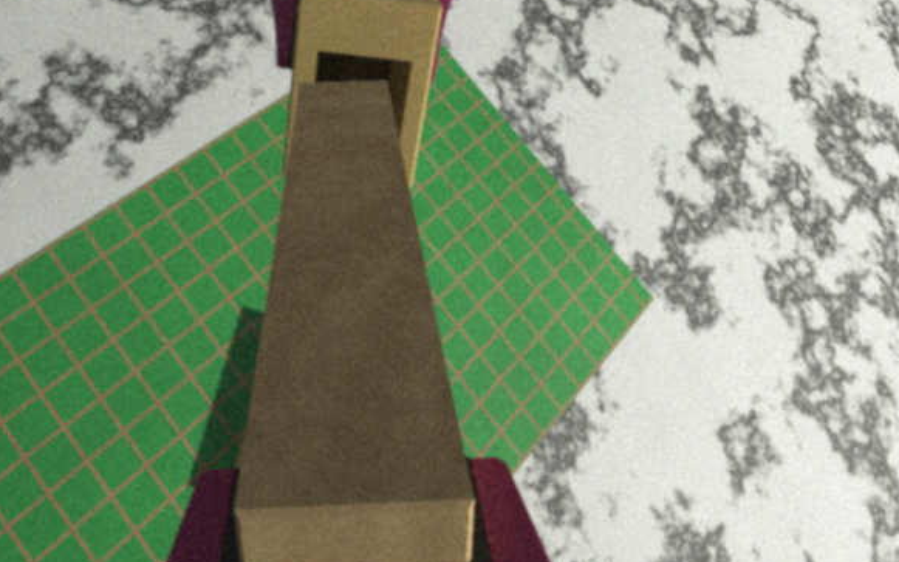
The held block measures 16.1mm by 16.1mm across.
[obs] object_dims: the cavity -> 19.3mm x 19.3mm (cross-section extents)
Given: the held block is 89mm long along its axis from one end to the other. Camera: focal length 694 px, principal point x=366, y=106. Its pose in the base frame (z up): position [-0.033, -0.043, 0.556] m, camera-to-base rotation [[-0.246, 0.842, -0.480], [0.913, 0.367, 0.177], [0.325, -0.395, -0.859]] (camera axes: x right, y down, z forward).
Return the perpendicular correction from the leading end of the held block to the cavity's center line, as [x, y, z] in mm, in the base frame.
[-0.7, 3.0, 0.8]
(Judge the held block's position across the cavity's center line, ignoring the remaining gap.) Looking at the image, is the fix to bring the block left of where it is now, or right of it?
The fix is to bring it right.
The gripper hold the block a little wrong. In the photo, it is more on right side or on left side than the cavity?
Left side
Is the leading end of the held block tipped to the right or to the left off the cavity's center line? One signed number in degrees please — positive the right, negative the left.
0
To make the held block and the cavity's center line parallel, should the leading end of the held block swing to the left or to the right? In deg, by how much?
0 degrees
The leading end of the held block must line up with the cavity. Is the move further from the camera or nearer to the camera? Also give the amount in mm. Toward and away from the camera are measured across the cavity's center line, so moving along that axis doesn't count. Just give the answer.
0 mm
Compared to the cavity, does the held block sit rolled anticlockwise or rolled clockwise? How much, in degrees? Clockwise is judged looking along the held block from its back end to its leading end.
8 degrees anticlockwise
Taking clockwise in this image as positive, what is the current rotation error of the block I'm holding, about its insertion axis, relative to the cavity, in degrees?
-8°
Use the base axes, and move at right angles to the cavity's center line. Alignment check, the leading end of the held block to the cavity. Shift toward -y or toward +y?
+y
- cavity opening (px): x=359, y=100
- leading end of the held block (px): x=344, y=121
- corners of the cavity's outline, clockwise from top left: x=317, y=50, x=412, y=61, x=398, y=147, x=308, y=138
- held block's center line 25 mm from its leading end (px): x=346, y=181
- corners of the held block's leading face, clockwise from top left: x=299, y=82, x=386, y=80, x=386, y=158, x=303, y=161
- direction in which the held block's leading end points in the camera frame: [-0.04, -0.36, 0.93]
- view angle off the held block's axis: 22 degrees
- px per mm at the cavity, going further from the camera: 4.5
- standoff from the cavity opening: 12 mm
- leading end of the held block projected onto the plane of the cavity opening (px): x=344, y=99
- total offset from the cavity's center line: 3 mm
